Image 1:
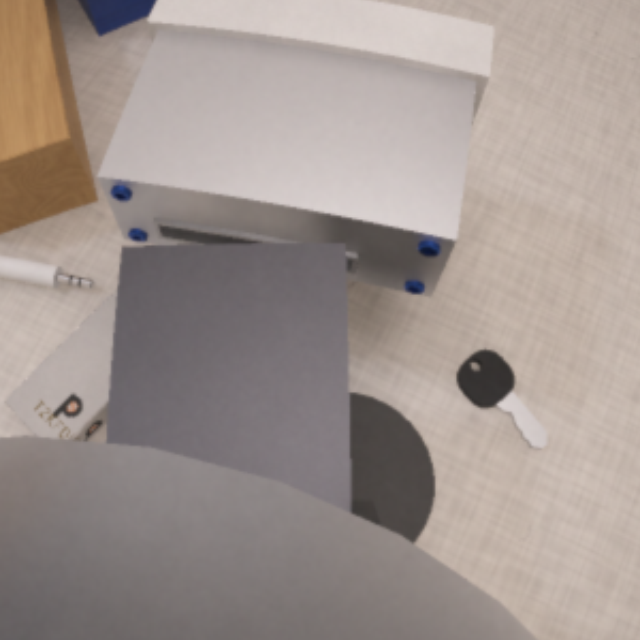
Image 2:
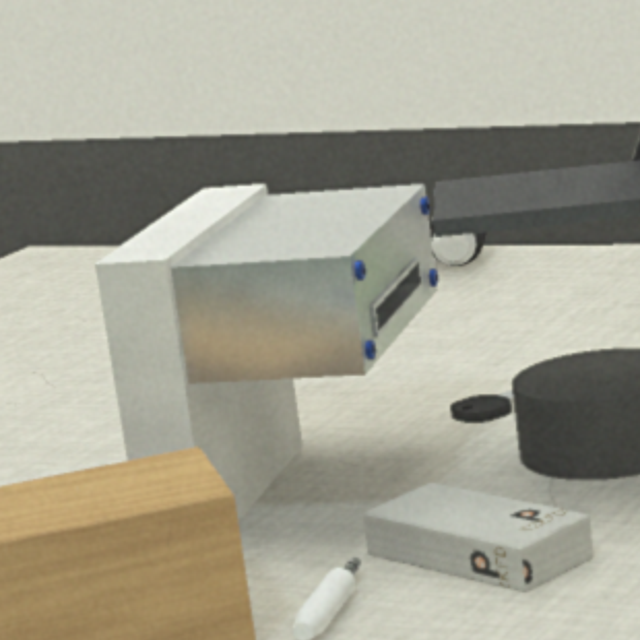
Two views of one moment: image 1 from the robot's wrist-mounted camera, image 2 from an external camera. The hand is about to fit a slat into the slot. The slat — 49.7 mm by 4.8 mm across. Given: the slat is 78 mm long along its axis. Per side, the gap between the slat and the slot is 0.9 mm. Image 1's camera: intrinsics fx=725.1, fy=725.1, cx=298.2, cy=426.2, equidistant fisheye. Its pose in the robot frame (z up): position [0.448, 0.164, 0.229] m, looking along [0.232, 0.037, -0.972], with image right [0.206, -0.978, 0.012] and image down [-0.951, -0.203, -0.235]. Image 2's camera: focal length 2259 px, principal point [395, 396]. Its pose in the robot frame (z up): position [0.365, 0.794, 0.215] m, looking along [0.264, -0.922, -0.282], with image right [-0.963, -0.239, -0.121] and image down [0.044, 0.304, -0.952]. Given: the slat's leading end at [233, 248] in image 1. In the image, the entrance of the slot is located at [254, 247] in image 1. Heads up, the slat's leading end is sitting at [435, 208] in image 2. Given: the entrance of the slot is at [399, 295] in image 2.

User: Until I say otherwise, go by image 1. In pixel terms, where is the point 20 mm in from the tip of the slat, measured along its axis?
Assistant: [230, 331]
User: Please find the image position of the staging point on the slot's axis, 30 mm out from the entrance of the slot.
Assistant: [226, 352]
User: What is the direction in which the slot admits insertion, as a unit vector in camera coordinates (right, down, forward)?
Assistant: [0.21, -0.95, 0.23]
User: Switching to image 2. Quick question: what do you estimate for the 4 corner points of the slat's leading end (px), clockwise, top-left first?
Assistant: [435, 181], [437, 197], [434, 237], [432, 220]
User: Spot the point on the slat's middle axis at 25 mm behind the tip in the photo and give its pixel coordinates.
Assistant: [524, 199]
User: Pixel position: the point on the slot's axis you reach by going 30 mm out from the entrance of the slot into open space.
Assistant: [502, 289]
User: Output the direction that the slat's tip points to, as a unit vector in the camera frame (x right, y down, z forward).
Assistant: [-0.99, 0.10, 0.07]
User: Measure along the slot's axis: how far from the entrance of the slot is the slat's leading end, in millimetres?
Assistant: 13.5 mm
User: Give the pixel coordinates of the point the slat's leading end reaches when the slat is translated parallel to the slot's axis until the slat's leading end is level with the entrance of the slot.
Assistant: [388, 211]
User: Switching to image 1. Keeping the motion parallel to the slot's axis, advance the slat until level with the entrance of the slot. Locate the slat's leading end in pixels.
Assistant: [247, 197]
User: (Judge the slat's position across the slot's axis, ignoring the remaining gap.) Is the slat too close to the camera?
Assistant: Yes.
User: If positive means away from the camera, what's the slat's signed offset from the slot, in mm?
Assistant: -24.0 mm
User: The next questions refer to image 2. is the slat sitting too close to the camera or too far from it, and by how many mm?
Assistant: too close to the camera, 6.2 mm
